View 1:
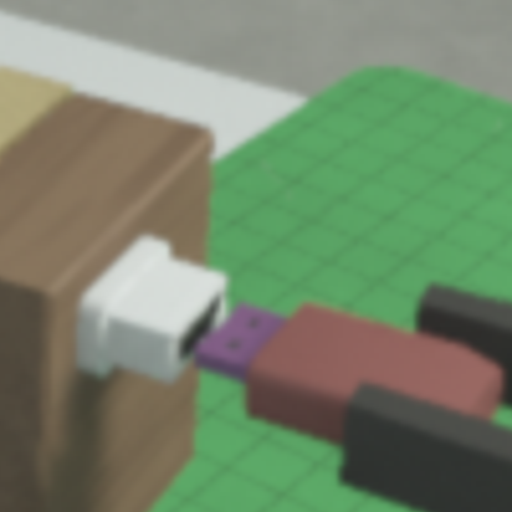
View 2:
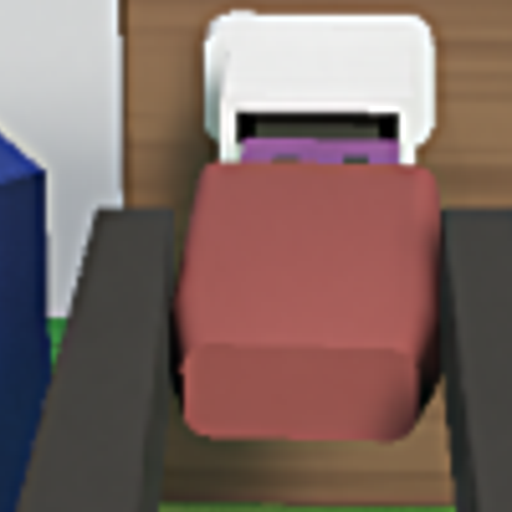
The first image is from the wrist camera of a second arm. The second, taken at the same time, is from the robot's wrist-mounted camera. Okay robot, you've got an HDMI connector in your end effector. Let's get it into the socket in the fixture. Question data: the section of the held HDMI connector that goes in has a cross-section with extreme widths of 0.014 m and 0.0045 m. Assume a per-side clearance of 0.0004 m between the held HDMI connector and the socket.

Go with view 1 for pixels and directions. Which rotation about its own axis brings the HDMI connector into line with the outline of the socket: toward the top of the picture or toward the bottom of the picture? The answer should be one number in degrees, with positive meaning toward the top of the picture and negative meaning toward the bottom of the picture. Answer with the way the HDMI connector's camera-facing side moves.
0.3

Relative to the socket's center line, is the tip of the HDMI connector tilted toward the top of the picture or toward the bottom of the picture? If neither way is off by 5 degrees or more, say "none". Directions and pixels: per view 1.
none

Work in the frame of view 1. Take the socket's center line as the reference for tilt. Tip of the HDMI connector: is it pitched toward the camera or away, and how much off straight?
Away, 3.0°

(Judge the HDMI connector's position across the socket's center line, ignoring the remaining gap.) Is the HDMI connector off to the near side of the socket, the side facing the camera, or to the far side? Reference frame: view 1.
far

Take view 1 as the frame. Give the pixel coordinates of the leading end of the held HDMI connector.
[216, 339]

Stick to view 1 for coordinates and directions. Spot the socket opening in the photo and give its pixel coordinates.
[199, 328]

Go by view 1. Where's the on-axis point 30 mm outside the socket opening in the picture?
[404, 392]

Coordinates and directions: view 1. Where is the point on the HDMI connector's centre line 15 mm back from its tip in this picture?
[315, 369]

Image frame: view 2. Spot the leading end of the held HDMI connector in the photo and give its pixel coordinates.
[323, 161]

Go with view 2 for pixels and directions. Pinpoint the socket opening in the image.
[318, 137]

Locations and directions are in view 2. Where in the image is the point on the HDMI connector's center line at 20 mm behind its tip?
[311, 271]

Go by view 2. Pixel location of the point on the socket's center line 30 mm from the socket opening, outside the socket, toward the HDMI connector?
[315, 317]

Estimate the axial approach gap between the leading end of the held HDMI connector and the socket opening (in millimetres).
2.5 mm

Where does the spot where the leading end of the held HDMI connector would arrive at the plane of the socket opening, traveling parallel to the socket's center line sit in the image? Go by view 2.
[323, 149]

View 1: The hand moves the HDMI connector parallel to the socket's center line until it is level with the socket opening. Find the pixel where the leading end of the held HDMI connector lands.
[200, 334]
